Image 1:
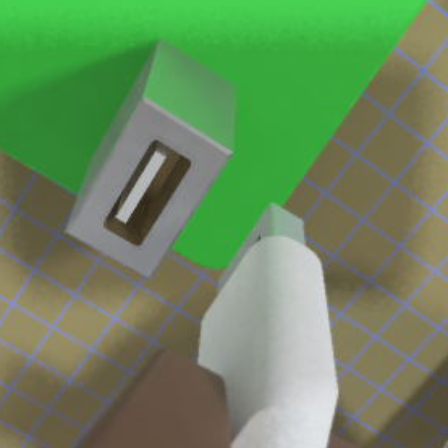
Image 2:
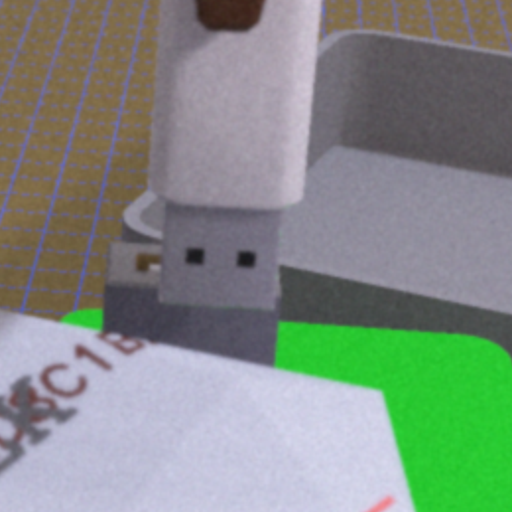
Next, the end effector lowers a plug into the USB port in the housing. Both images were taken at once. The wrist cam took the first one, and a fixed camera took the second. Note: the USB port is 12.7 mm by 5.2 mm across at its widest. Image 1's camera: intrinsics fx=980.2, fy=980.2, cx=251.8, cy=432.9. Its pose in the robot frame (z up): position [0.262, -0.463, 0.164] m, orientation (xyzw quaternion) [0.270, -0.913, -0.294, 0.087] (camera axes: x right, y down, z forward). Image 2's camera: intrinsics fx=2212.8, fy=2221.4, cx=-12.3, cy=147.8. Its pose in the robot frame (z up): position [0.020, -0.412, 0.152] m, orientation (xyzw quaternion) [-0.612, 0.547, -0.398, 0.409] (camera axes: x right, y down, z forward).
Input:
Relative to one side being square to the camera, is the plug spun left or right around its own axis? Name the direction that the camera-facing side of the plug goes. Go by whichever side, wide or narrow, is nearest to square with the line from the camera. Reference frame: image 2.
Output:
right

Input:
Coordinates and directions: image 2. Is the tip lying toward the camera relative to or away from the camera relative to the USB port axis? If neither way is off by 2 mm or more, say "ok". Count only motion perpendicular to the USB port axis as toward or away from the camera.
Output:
toward

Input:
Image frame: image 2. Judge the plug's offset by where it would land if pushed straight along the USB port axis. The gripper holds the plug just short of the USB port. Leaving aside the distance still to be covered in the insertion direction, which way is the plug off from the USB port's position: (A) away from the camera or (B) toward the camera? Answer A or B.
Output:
B

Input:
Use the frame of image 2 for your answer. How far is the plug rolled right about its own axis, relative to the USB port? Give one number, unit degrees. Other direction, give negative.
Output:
1

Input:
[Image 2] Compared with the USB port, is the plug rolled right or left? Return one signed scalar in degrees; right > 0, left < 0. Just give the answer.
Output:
1
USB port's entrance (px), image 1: [146, 194]
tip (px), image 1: [259, 251]
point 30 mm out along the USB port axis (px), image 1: [117, 321]
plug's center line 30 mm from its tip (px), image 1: [261, 390]
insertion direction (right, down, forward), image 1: [0.00, -0.58, 0.81]
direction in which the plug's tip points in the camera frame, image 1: [0.00, -0.58, 0.81]
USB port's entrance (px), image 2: [192, 266]
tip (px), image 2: [215, 299]
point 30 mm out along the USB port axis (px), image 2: [213, 7]
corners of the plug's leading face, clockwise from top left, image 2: [158, 287], [272, 294], [274, 312], [158, 304]
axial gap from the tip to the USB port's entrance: 0.0025 m
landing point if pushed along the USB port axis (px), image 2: [214, 321]
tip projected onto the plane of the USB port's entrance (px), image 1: [259, 242]

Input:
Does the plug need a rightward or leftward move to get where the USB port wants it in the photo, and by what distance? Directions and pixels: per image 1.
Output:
Leftward, 13.9 mm

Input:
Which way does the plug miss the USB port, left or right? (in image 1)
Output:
right

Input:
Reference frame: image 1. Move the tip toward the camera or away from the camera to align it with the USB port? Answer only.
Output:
toward

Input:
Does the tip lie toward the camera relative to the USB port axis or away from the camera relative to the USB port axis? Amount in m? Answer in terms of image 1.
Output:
away, 0.0043 m
